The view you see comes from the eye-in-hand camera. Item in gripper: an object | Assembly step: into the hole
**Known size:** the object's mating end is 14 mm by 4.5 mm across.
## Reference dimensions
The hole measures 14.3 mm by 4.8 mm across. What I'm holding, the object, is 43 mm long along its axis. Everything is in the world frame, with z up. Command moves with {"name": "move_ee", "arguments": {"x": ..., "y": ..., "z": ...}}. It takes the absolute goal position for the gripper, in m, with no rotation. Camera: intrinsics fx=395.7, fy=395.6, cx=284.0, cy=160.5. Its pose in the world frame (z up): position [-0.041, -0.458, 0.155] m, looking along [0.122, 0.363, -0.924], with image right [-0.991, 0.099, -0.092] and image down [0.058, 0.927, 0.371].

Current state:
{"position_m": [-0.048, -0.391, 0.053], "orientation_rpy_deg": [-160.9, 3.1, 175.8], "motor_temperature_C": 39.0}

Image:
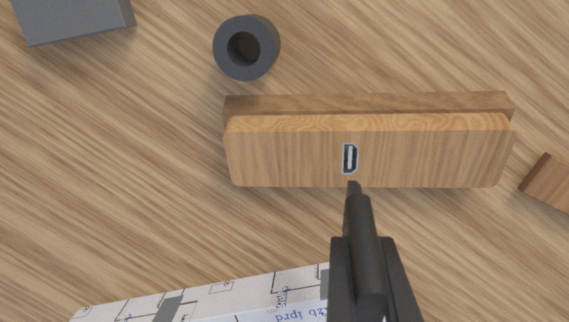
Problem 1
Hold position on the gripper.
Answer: {"name": "move_ee", "arguments": {"x": -0.048, "y": -0.391, "z": 0.053}}
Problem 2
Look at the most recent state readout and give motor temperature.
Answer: 39.0 C
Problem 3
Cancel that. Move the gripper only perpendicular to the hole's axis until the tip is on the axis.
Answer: {"name": "move_ee", "arguments": {"x": -0.048, "y": -0.391, "z": 0.053}}
